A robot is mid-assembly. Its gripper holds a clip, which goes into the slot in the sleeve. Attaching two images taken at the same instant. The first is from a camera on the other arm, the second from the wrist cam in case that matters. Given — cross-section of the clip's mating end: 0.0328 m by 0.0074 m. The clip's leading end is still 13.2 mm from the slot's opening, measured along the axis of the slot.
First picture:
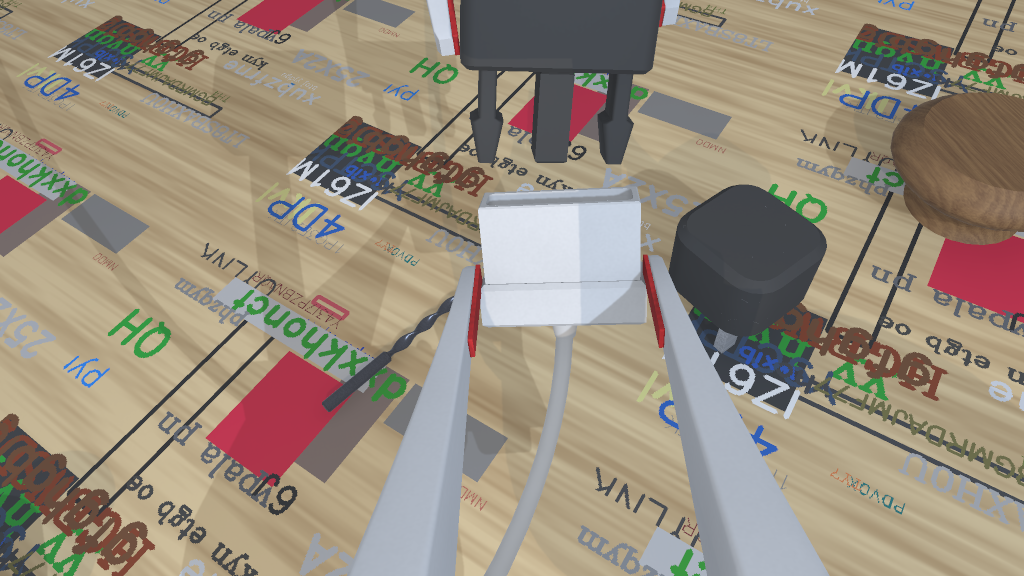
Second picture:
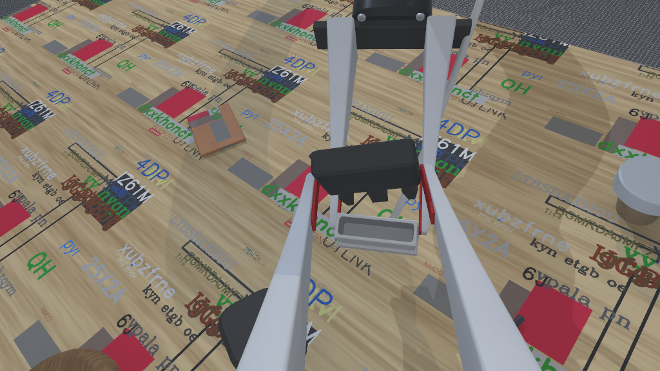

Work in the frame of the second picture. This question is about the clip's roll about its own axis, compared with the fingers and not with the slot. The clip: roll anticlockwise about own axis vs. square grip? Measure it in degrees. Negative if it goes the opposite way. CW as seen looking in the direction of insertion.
-1
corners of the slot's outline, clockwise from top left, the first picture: (489, 193), (631, 187), (633, 199), (484, 205)
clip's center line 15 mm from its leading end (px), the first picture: (554, 84)
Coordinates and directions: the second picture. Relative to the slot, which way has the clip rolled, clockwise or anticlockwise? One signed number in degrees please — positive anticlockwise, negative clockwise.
+10
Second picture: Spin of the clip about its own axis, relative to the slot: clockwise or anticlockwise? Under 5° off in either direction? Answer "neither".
anticlockwise
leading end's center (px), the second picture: (380, 194)
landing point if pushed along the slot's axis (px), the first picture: (551, 216)
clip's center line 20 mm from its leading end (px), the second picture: (371, 178)
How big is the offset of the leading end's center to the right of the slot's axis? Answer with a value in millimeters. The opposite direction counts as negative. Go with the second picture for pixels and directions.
+3
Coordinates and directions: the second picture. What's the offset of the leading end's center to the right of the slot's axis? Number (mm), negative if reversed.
+3
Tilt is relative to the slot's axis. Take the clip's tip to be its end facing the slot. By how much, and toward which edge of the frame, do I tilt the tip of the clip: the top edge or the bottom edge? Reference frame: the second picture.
6° toward the top edge
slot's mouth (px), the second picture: (375, 229)
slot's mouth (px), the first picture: (558, 196)
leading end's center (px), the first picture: (548, 157)
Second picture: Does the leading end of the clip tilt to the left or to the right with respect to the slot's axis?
right
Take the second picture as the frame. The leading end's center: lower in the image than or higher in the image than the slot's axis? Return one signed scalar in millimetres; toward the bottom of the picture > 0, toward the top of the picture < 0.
-13
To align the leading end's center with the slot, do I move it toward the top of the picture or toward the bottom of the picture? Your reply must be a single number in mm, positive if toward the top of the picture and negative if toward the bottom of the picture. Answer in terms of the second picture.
-13
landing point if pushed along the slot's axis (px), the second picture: (381, 200)
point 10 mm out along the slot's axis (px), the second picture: (374, 225)
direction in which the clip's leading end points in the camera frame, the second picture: [0.26, 0.33, 0.91]
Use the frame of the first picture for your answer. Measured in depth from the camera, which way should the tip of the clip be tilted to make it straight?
Toward the camera
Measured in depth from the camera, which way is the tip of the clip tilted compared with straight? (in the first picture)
Away from the camera
